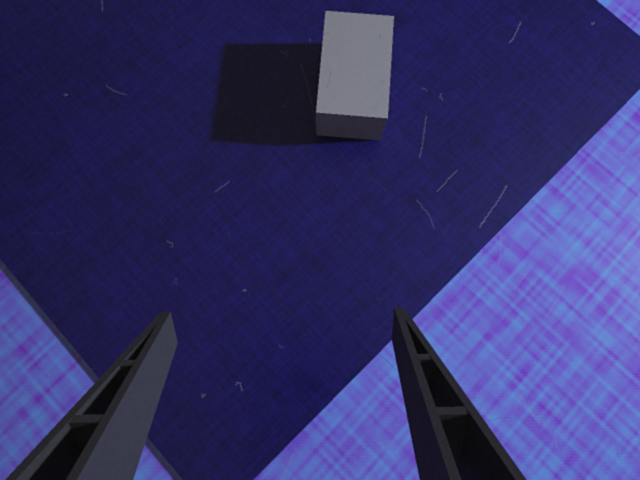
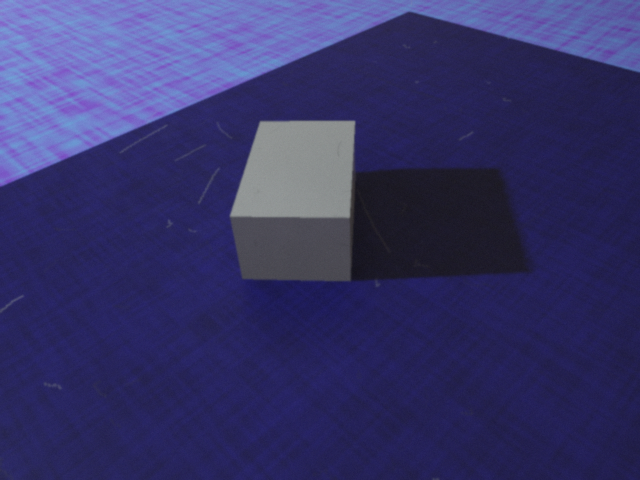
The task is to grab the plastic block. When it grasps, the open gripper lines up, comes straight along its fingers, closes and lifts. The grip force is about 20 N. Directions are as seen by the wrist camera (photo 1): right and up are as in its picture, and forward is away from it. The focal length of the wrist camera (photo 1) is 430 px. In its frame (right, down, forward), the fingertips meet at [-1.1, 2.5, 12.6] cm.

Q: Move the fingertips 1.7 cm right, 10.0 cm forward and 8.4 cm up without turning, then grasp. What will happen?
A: It slips out as the fingers close.

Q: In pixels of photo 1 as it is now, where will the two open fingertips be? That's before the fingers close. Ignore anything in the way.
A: [272, 129] and [393, 127]

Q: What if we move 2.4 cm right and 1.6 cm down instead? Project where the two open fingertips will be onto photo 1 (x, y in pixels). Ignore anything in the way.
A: [255, 381] and [474, 377]

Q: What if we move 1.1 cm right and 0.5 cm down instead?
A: [211, 346] and [430, 341]

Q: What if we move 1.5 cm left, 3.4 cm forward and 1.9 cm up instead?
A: [166, 258] and [337, 254]

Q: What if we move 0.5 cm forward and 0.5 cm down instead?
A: [180, 340] and [389, 335]

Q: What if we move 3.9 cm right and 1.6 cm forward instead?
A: [309, 317] and [503, 314]

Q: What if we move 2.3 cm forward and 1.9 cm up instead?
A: [196, 258] and [381, 255]

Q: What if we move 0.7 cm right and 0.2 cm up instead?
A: [199, 320] and [417, 315]
